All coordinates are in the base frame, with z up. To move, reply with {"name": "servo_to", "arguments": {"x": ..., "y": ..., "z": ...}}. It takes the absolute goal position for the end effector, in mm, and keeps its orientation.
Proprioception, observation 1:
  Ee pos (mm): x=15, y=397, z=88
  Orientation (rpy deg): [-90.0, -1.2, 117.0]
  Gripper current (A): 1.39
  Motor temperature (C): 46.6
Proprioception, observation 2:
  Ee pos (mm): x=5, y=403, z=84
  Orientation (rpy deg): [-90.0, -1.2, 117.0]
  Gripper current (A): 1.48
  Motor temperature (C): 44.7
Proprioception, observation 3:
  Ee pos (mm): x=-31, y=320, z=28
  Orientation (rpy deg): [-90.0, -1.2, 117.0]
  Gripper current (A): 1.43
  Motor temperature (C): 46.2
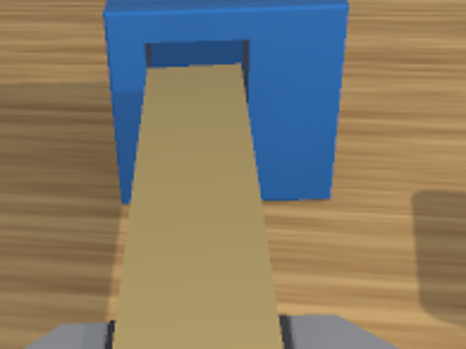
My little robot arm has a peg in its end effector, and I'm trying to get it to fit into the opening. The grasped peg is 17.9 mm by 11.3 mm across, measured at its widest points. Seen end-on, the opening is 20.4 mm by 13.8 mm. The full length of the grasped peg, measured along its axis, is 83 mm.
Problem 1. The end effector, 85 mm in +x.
{"name": "servo_to", "arguments": {"x": 54, "y": 320, "z": 28}}

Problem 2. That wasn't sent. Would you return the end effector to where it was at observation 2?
{"name": "servo_to", "arguments": {"x": 5, "y": 403, "z": 84}}
